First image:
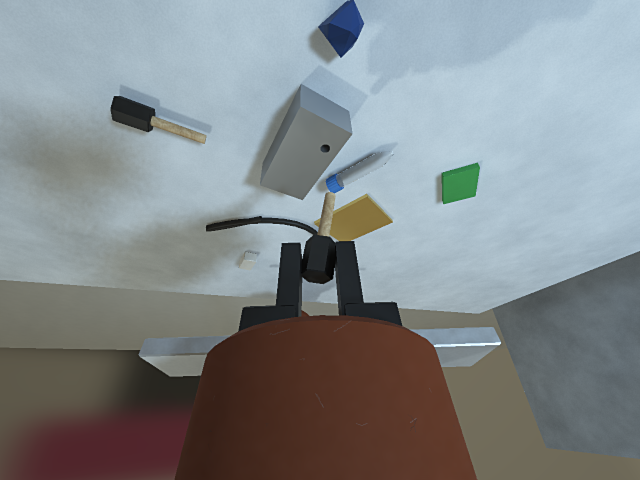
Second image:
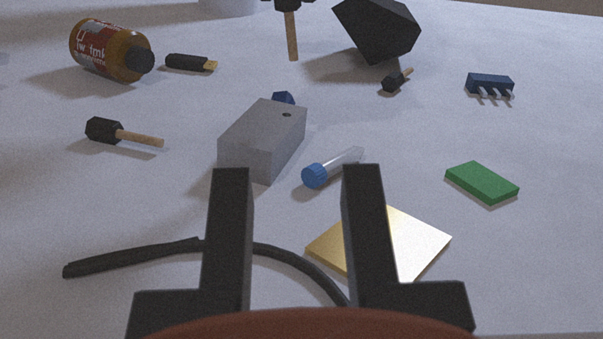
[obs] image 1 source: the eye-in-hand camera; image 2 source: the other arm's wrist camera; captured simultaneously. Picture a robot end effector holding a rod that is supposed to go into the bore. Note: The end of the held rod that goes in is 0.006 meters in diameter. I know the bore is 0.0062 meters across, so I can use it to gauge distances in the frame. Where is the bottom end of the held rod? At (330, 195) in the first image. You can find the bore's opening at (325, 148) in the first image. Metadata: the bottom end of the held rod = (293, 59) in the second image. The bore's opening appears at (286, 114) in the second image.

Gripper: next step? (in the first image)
Tilt the rod's back end 11 degrees to the right, pivoting on its tip. Shift the rod 1 mm to the left and 2 mm nearer to the camera. Then slide it straight in.
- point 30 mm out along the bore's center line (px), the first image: (327, 183)
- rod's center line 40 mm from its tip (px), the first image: (319, 258)
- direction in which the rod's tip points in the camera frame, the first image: [0.15, -0.84, 0.52]
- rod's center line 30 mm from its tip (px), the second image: (288, 10)
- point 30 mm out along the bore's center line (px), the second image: (290, 71)
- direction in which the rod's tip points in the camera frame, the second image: [0.09, 0.82, 0.56]
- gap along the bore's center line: 38 mm
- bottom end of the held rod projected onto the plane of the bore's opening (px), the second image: (289, 115)
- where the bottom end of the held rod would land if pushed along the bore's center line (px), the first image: (327, 150)

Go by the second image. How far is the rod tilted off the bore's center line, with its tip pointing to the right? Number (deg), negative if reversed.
10
